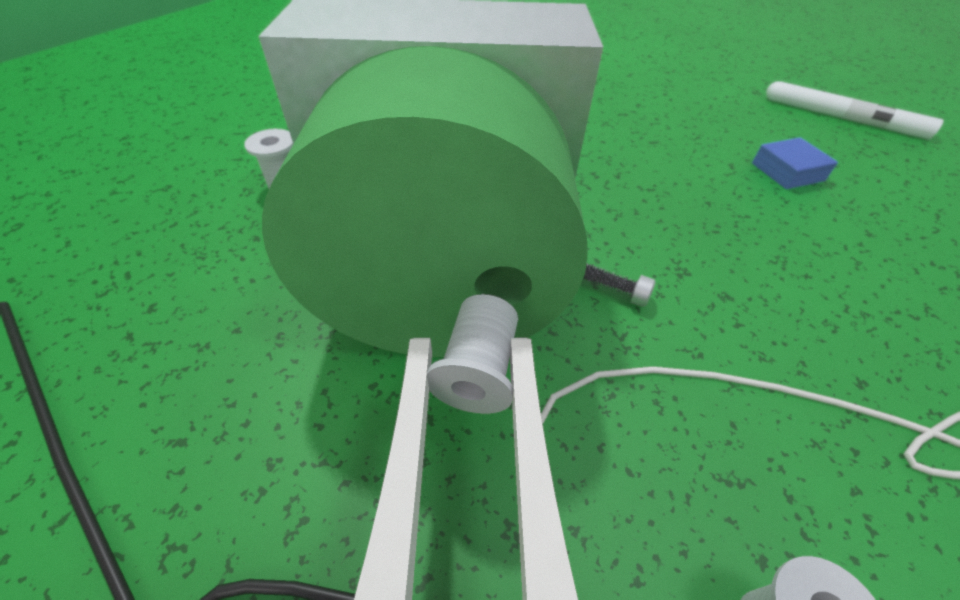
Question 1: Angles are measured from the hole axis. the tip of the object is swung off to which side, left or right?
right

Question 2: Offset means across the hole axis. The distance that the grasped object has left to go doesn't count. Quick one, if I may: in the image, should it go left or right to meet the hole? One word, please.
right
